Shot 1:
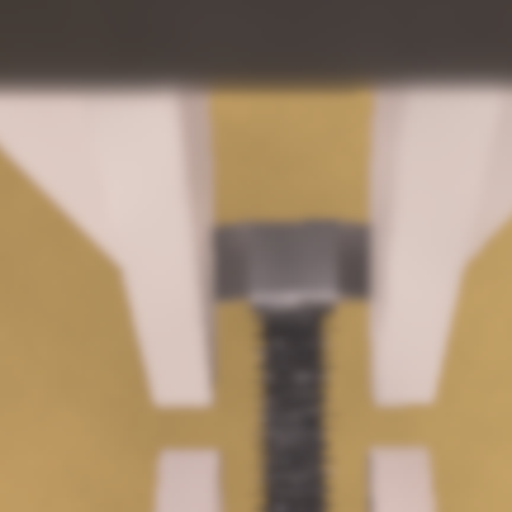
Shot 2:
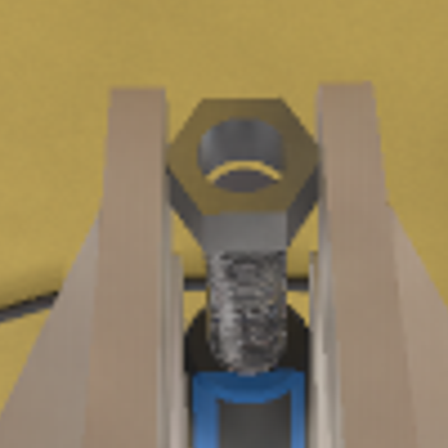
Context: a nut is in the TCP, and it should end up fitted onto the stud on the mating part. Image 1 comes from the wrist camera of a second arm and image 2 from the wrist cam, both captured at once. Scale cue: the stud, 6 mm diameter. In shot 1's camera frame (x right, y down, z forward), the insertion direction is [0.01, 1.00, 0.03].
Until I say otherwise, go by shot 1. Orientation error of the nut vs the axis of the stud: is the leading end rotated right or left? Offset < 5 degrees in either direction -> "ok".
ok

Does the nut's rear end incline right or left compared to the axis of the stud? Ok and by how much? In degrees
Left, 0.2 degrees

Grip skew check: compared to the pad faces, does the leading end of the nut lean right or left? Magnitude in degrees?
Right, 0.2 degrees
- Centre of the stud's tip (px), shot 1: x=293, y=305
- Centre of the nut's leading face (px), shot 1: x=292, y=303
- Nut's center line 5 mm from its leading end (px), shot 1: x=292, y=226
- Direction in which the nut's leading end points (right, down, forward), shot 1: [0.01, 1.00, 0.03]
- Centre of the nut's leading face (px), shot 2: x=244, y=197
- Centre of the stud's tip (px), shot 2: x=244, y=200
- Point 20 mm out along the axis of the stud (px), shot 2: x=240, y=22
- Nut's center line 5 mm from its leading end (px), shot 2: x=242, y=155
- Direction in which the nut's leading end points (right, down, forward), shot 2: [0.06, 0.58, 0.81]
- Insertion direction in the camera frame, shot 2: [0.05, 0.58, 0.81]
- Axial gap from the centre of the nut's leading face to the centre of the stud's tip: 0.2 mm
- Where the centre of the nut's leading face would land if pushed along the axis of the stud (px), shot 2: x=244, y=198
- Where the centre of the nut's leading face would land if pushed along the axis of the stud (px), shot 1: x=292, y=305

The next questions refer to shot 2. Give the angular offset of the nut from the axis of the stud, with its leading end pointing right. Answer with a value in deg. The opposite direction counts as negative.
0.2
